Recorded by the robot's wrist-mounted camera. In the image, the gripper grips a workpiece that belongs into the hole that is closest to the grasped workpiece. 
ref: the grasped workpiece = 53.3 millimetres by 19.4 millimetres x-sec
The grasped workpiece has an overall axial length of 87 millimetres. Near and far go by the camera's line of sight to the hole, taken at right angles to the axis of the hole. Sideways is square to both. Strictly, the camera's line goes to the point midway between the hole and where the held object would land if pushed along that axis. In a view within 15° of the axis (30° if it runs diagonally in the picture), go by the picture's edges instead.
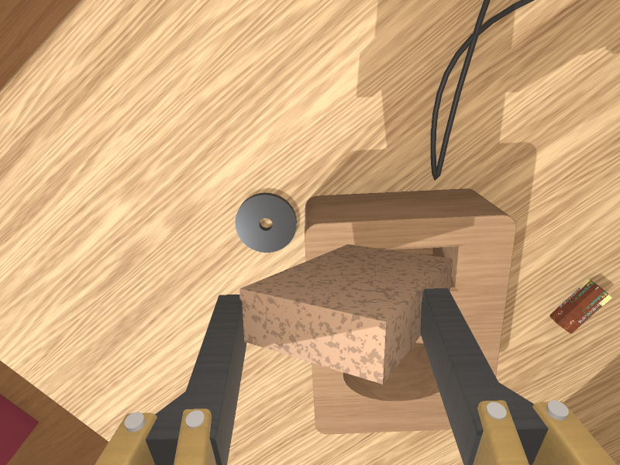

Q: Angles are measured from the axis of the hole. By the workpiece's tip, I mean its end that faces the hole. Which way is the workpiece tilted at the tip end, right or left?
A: Right
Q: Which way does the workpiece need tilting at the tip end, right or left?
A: Left
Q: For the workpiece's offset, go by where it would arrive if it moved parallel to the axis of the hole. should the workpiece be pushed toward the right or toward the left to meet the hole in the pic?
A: toward the right
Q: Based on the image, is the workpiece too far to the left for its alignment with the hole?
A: Yes
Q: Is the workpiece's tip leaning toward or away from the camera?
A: It's leaning away from the camera.
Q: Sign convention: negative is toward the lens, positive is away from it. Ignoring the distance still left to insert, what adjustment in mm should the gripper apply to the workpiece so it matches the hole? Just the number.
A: 16
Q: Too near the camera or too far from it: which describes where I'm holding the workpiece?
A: Too near the camera.
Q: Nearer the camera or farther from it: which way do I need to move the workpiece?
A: Farther from it.
